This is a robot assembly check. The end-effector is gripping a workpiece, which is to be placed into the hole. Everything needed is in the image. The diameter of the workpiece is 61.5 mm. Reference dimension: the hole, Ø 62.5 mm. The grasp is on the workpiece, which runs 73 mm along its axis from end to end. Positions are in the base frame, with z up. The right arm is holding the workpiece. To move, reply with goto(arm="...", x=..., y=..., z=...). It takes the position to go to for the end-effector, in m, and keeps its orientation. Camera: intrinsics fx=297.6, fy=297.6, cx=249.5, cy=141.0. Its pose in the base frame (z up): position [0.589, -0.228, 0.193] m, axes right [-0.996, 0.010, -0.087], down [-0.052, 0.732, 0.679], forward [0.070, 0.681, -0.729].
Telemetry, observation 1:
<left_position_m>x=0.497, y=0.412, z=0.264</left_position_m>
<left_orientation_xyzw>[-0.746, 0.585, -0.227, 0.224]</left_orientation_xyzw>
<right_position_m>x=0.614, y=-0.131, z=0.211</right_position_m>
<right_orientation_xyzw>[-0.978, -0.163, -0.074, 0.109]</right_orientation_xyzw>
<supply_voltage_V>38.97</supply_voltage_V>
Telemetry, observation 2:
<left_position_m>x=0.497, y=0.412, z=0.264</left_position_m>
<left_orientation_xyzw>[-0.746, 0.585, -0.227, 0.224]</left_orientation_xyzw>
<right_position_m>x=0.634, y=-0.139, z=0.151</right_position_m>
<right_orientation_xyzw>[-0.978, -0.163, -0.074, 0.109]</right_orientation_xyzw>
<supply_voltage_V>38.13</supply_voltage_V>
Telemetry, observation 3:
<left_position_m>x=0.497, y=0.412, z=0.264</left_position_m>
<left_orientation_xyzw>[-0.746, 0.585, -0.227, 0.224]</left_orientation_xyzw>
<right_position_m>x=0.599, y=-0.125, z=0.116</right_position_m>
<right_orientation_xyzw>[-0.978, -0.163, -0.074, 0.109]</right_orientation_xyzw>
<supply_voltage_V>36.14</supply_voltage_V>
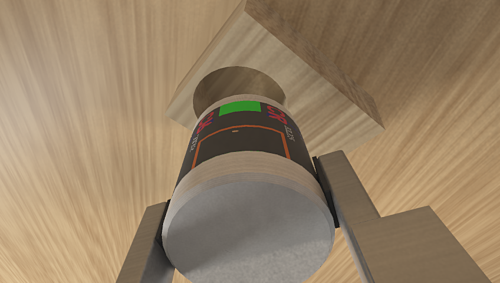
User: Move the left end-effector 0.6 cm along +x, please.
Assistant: goto(arm="left", x=0.503, y=0.412, z=0.264)
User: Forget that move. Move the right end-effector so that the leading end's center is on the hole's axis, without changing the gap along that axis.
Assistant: goto(arm="right", x=0.607, y=-0.124, z=0.116)
